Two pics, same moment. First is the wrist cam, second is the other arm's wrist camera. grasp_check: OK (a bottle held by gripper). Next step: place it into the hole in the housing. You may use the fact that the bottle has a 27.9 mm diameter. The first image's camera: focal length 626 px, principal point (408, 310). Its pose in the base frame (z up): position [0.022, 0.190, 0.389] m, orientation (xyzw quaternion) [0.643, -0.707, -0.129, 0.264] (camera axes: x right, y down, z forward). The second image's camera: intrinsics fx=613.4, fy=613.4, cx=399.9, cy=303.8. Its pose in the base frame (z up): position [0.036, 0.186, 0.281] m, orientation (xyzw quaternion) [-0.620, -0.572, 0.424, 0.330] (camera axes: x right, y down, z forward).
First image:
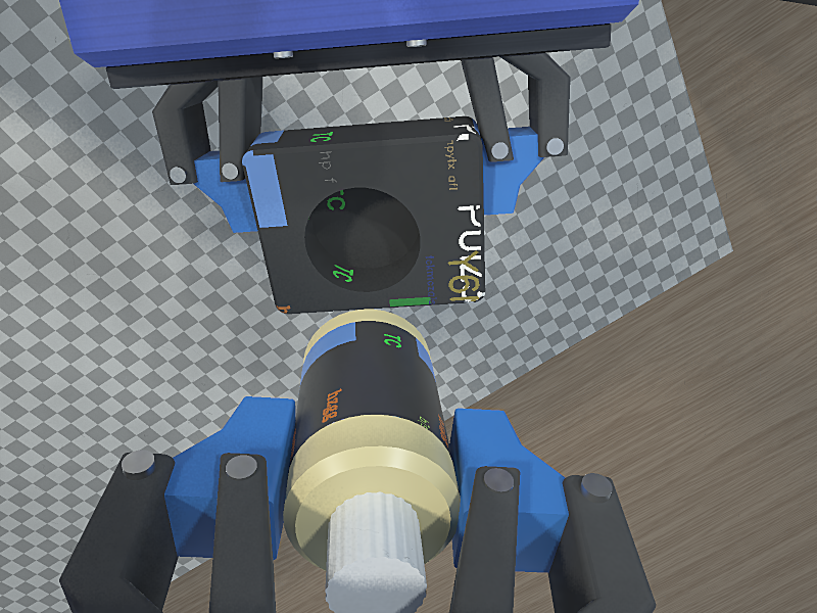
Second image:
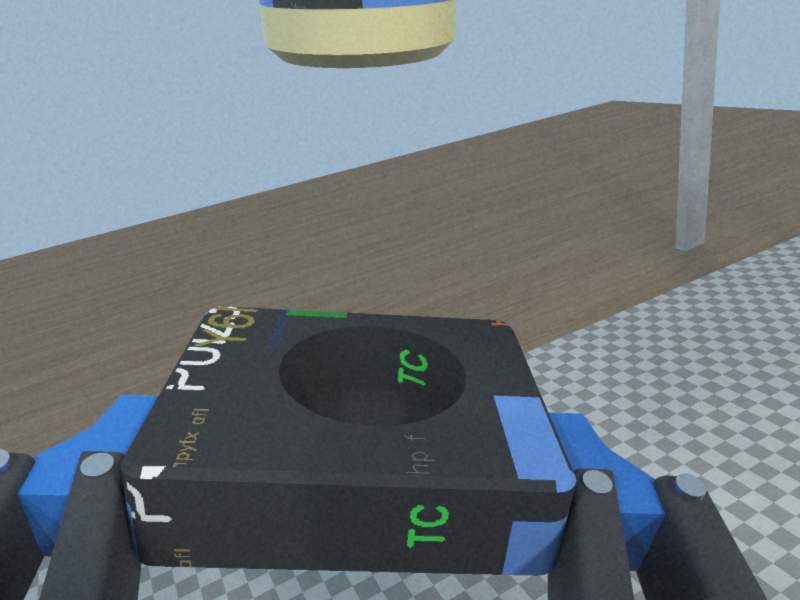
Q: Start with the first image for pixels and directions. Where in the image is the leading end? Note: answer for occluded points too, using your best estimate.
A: (367, 360)
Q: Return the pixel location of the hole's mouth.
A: (362, 242)
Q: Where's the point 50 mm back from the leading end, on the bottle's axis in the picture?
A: (374, 533)
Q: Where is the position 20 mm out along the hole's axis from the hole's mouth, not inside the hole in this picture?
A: (356, 276)
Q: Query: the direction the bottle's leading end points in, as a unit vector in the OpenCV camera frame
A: [-0.08, -0.45, 0.89]
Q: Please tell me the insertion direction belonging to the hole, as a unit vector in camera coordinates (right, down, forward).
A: [0.01, -0.54, 0.84]
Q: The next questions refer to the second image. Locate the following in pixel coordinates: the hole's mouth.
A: (373, 369)
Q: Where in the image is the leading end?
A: (361, 53)
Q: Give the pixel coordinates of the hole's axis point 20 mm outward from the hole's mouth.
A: (380, 267)
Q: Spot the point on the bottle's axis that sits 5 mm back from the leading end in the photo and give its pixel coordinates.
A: (359, 16)
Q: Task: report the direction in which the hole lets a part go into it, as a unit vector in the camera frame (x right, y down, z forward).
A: [-0.07, 0.90, 0.43]
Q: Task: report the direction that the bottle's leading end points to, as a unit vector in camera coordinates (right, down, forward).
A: [0.03, 0.86, 0.51]
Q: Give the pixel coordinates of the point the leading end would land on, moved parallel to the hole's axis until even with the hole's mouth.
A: (348, 358)
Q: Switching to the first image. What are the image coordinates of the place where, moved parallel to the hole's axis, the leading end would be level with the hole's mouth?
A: (379, 251)
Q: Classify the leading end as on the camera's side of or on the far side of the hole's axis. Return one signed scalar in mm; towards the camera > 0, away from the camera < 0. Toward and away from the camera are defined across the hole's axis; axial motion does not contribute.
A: -2
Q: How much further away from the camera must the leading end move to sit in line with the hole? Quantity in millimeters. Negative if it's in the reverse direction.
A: -2
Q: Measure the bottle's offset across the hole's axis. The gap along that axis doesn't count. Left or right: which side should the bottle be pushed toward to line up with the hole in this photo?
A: left
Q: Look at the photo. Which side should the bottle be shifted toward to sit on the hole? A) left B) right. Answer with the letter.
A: A
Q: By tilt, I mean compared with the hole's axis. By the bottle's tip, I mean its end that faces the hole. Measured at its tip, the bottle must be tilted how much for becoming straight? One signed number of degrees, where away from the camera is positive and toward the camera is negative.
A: -6°
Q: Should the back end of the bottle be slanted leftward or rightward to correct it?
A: It should be slanted leftward.
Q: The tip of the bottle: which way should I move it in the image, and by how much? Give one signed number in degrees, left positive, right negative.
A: -4°
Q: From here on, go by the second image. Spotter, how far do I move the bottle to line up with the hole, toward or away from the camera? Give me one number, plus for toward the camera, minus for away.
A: +3 mm
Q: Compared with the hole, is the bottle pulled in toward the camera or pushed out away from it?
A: Pushed out
